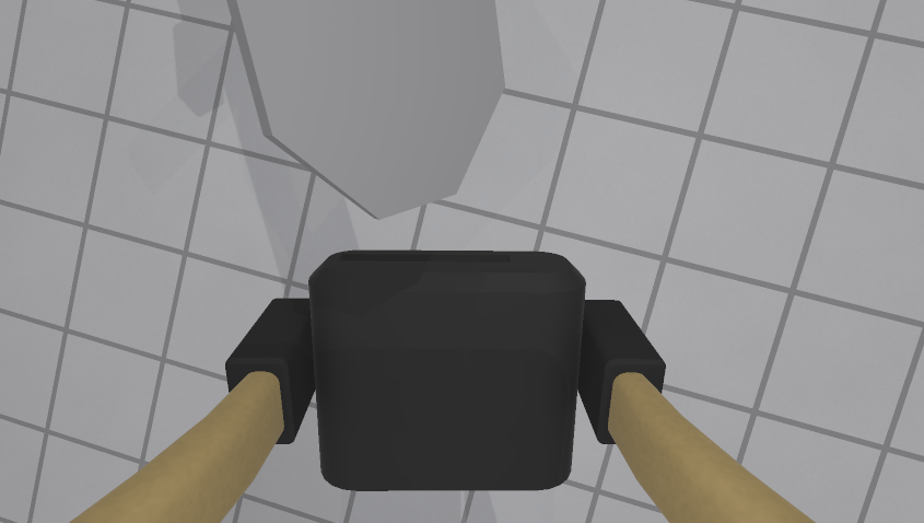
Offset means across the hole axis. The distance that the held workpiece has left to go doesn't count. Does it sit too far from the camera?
No.
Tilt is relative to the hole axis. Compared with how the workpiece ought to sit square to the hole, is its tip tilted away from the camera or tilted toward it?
Away from the camera
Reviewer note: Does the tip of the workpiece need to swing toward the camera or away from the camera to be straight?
The tip needs to swing 4° toward the camera.
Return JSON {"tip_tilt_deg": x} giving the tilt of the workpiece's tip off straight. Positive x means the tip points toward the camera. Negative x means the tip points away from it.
{"tip_tilt_deg": -4}
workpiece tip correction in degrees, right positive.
-10
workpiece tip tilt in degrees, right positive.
10
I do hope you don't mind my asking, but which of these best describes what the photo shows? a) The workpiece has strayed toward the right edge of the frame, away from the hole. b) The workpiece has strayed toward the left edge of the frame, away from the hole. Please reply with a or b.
b
